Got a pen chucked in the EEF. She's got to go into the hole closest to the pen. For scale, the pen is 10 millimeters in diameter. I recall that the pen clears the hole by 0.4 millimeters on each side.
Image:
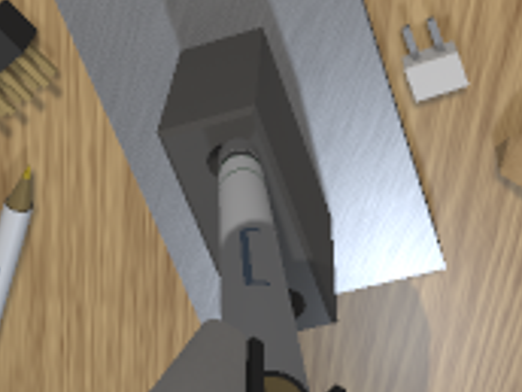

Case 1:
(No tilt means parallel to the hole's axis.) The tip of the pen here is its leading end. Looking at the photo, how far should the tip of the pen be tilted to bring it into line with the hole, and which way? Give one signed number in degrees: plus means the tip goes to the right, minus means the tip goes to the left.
2.9°
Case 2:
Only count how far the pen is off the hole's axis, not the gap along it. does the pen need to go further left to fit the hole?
yes
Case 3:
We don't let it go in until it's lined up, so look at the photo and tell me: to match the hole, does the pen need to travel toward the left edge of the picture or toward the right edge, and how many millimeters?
Toward the left edge, 2 mm
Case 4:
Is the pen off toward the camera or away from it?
toward
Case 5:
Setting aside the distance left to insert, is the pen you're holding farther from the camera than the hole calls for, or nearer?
Nearer
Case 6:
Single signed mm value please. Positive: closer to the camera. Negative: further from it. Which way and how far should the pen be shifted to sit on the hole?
-4
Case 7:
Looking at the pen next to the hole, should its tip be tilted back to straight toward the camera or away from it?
Its tip should be tilted back toward the camera.
